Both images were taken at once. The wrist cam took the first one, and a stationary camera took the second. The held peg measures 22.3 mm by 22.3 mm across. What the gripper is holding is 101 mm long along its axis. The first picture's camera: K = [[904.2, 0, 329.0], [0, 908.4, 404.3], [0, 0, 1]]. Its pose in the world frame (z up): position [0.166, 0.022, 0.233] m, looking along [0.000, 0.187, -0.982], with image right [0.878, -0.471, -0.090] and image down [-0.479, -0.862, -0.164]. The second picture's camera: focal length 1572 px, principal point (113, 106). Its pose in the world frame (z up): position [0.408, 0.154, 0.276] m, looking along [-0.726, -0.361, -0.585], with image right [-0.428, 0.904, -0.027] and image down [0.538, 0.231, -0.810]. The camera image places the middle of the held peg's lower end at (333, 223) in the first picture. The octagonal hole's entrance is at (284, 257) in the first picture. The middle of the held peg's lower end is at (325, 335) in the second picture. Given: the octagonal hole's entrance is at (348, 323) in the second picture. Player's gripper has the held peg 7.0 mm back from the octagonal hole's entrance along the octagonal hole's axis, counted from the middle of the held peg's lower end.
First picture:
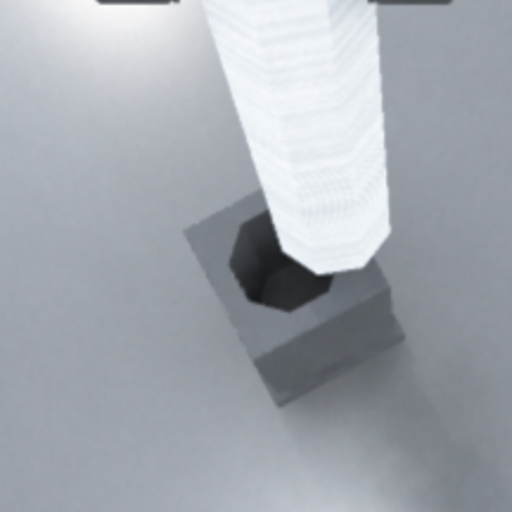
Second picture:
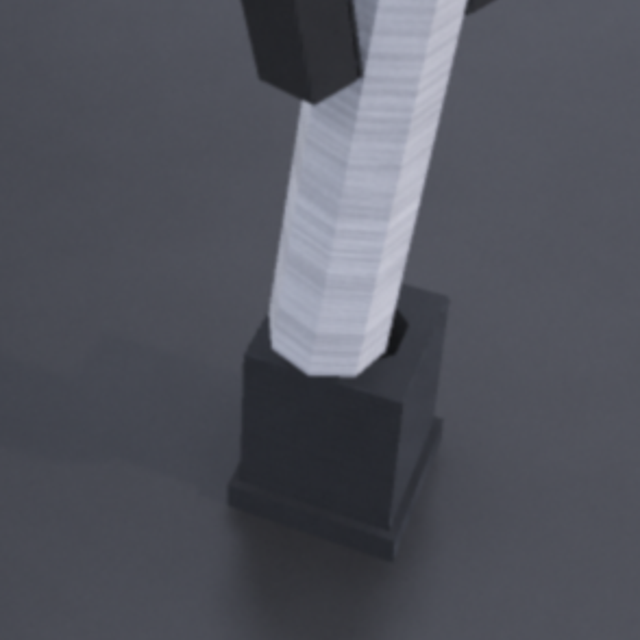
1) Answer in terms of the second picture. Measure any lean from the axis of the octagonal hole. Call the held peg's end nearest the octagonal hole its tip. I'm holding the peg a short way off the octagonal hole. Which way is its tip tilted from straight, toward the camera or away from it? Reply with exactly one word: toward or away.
away

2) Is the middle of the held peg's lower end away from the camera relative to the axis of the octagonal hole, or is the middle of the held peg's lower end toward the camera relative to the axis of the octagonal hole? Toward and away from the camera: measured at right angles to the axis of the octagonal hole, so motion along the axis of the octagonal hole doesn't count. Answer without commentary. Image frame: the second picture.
toward

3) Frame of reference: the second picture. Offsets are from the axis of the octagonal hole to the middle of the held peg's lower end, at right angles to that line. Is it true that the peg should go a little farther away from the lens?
Yes

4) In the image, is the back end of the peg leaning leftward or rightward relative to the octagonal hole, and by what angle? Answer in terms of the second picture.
Rightward, 5°

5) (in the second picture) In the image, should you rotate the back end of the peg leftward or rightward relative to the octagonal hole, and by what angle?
Leftward, 5°
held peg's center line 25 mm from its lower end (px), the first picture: (321, 160)
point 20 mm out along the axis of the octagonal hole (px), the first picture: (270, 224)
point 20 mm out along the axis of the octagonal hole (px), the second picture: (354, 251)
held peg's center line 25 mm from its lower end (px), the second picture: (342, 248)
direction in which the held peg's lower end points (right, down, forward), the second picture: [-0.04, 0.76, 0.65]
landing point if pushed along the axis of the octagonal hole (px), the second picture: (323, 360)
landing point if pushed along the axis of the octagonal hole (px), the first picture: (336, 235)
